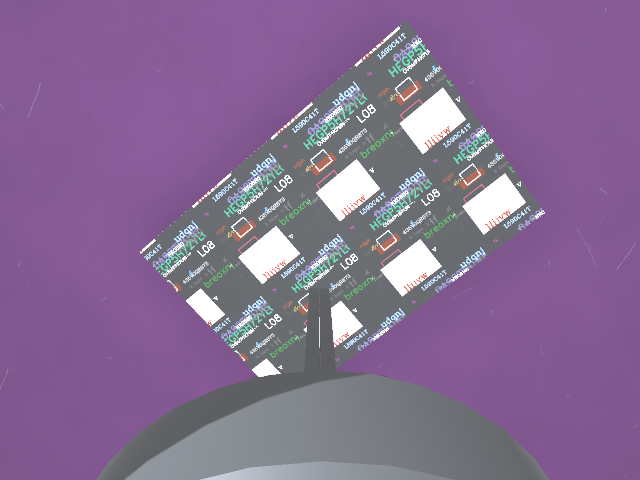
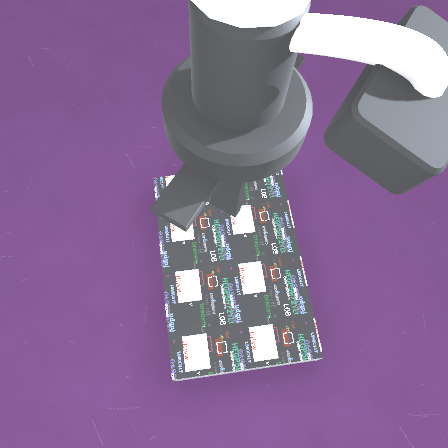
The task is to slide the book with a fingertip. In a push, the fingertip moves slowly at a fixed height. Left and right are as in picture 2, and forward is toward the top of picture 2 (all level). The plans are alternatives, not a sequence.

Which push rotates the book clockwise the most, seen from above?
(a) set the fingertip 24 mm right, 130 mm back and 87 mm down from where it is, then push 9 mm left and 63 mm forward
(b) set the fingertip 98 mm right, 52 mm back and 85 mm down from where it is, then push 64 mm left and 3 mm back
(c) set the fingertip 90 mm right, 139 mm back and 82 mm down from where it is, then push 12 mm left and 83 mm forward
(b)

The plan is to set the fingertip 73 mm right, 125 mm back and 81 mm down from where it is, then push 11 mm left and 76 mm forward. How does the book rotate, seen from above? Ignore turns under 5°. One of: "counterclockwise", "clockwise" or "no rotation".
counterclockwise

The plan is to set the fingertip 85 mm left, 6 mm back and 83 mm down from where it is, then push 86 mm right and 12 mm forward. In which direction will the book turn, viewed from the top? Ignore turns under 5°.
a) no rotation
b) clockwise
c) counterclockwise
b
